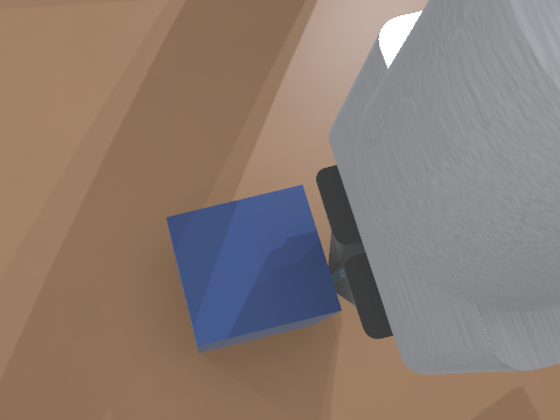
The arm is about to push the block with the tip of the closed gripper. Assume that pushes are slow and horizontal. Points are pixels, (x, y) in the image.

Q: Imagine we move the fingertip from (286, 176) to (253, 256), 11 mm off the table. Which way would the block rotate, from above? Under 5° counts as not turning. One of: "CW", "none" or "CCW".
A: CW
